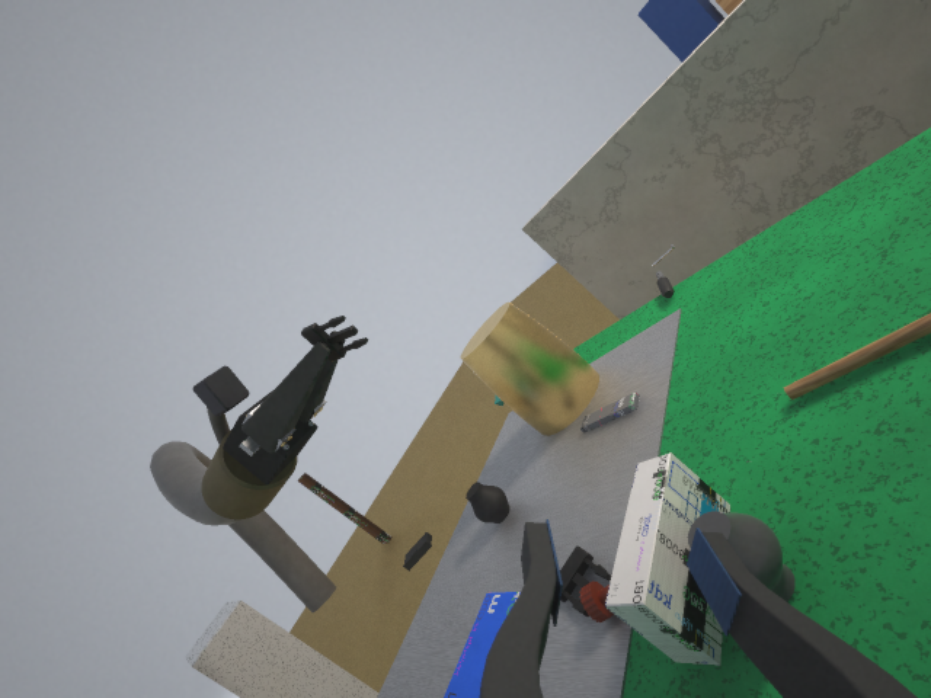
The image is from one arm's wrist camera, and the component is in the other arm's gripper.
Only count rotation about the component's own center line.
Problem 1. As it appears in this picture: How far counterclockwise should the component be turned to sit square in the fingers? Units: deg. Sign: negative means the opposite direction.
-20

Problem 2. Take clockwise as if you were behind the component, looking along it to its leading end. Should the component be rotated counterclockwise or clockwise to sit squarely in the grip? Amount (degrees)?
counterclockwise, 20°

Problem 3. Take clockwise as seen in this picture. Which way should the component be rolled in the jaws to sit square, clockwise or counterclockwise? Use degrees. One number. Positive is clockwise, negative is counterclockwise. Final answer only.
20
